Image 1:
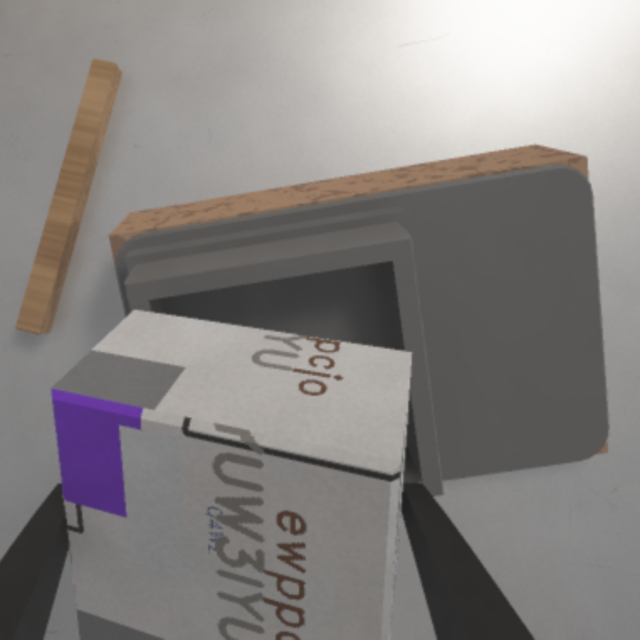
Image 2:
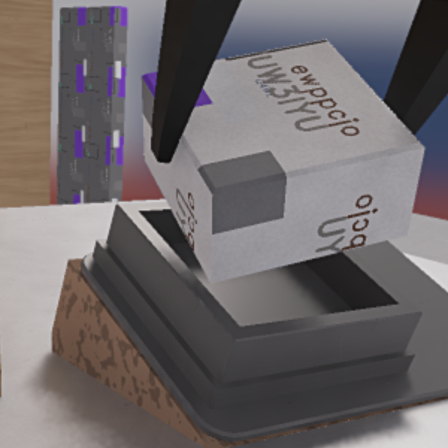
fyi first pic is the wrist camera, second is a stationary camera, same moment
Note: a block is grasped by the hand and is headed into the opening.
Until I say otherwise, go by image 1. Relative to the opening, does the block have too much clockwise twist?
Yes.
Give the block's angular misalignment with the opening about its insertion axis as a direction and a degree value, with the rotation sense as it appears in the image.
clockwise 9.9 deg
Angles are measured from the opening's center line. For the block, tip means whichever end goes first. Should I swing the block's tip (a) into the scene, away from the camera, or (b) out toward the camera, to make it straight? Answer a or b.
a
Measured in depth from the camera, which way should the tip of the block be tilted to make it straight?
Away from the camera
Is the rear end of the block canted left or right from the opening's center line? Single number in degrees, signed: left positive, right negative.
18.0
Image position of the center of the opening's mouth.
[289, 393]
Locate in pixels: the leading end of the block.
[264, 447]
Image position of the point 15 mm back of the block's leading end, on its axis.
[238, 509]
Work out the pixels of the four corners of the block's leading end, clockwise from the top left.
[141, 312], [405, 353], [389, 584], [155, 519]
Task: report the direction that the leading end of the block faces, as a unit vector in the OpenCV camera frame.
[0.32, -0.26, 0.91]
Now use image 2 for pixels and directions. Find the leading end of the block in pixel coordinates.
[269, 199]
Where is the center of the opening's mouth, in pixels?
[266, 256]
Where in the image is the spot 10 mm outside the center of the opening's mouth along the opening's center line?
[278, 224]
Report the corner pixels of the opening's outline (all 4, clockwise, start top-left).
[137, 210], [287, 201], [399, 303], [240, 326]
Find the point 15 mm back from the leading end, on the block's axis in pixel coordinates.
[272, 149]
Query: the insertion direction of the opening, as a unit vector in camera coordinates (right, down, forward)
[-0.24, 0.82, 0.51]
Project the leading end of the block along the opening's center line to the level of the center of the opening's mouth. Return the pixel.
[249, 258]
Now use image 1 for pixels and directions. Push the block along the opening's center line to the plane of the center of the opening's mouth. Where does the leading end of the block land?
[262, 396]
